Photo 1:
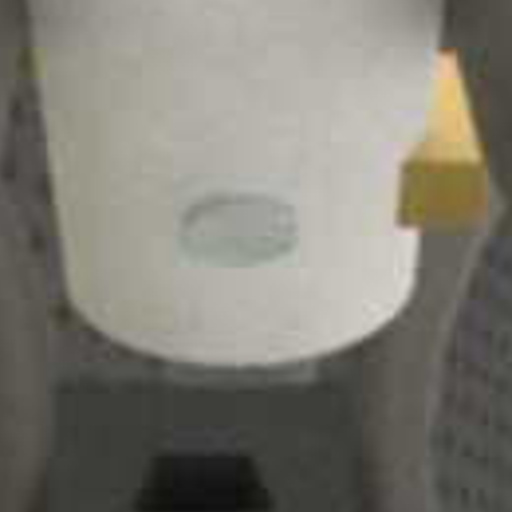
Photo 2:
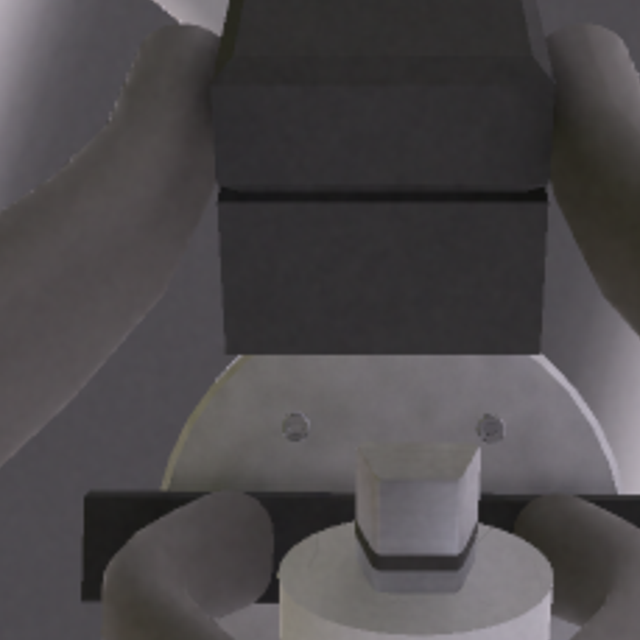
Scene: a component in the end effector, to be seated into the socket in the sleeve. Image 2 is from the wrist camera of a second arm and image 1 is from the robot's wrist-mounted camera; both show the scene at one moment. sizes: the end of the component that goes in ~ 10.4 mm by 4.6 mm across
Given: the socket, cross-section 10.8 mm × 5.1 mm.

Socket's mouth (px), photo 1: (202,483)
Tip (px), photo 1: (241,357)
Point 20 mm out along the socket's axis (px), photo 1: (199,364)
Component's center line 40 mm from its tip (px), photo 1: (236,33)
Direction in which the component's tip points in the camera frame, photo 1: [0.01, 0.62, 0.78]
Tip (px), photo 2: (419,460)
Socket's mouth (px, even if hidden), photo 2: (382,285)
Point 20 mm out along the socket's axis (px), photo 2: (382,480)
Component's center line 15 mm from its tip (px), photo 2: (415,597)
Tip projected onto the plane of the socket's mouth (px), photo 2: (421,306)
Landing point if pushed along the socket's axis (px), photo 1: (240,448)

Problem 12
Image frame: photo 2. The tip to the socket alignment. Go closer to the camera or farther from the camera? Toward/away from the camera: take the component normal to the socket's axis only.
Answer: Farther

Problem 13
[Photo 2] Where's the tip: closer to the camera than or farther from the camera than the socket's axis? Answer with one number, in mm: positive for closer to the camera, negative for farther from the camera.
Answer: 2.8

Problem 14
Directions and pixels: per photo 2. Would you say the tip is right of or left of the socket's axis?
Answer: Right

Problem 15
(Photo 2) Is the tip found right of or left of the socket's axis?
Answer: Right

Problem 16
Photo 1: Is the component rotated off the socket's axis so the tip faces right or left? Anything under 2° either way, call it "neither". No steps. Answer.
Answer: neither

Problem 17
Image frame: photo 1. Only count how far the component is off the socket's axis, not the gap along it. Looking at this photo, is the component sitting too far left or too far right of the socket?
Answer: It's sitting too far right.
